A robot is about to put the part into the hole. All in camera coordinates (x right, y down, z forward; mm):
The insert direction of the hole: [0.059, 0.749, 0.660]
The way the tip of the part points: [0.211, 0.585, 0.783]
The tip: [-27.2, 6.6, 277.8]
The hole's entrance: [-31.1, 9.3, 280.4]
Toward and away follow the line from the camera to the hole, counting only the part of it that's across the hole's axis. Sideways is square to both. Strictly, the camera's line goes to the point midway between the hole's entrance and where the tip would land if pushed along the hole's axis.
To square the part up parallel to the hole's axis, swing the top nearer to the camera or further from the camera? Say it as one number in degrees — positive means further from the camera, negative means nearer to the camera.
10

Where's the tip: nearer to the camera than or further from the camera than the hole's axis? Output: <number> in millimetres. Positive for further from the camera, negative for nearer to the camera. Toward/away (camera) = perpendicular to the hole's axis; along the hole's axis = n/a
-1.0

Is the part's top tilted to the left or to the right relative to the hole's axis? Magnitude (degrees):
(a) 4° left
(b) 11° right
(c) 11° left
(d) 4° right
c

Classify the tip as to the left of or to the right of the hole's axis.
right
